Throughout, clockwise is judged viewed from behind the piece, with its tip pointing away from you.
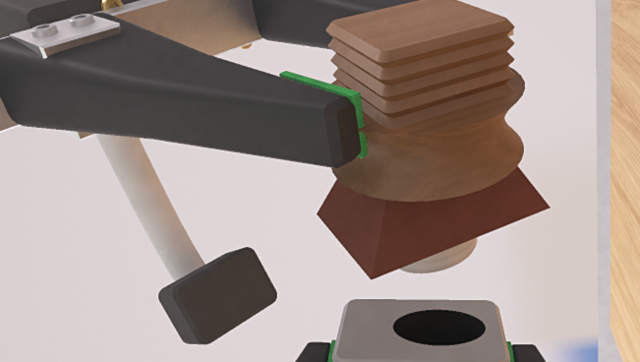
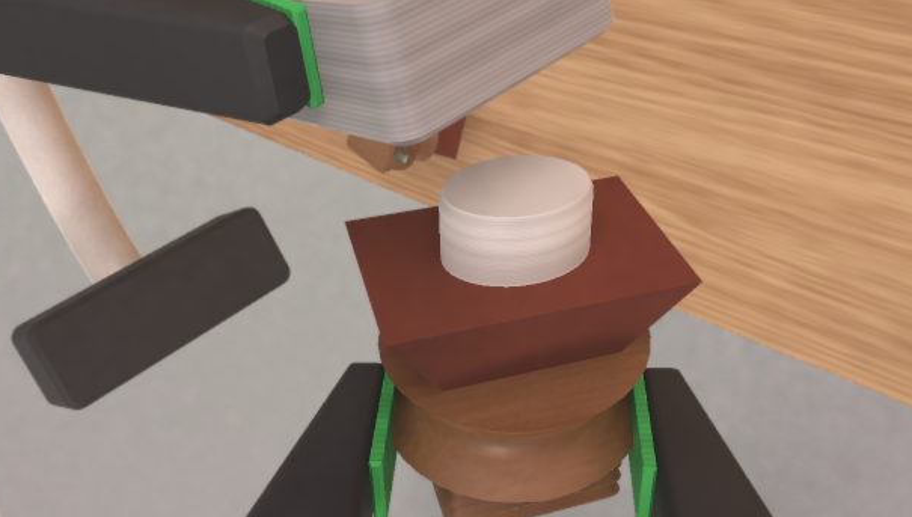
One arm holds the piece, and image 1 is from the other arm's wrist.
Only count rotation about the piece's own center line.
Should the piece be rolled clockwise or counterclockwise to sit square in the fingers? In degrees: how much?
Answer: 19° counterclockwise

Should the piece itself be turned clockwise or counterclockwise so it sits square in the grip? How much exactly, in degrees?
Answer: 19° counterclockwise
